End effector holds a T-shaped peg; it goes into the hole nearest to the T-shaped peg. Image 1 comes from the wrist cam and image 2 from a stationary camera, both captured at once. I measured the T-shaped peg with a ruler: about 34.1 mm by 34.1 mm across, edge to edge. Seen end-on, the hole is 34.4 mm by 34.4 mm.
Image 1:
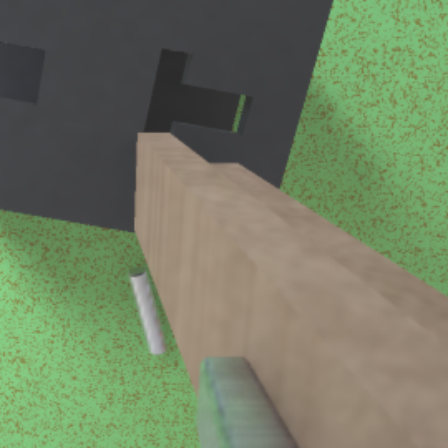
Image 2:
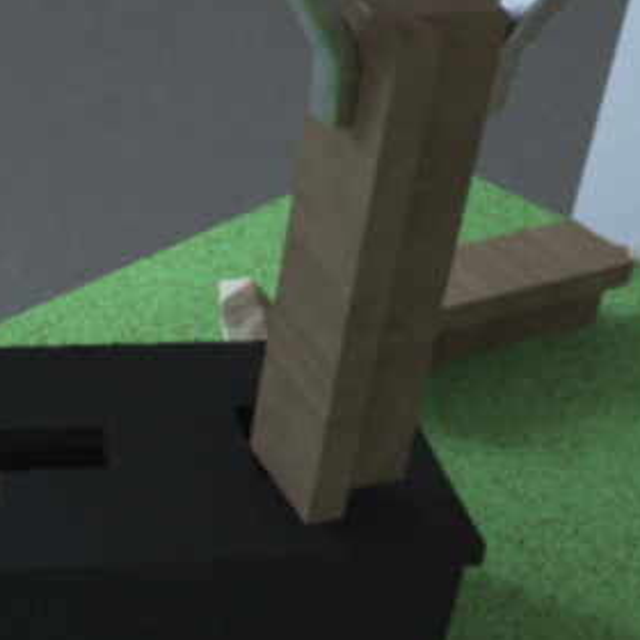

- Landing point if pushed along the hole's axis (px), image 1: (181, 177)
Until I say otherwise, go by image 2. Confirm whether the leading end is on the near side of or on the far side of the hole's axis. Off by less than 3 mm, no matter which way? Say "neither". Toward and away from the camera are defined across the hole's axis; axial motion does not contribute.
Near side
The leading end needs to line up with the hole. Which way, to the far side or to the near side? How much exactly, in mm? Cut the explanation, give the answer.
Far side, 23 mm
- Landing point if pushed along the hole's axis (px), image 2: (330, 495)
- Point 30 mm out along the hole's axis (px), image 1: (228, 117)
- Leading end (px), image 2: (334, 475)
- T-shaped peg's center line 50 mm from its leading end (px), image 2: (367, 316)
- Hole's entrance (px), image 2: (306, 439)
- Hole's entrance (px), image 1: (199, 107)
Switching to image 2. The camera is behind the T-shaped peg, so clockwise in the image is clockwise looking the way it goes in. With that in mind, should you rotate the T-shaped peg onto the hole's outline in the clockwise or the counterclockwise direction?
Rotate it in the clockwise direction.
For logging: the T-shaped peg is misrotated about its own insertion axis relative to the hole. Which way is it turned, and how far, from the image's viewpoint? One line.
counterclockwise 10.3 degrees
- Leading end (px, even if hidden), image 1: (185, 181)
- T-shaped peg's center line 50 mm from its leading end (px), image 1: (234, 234)
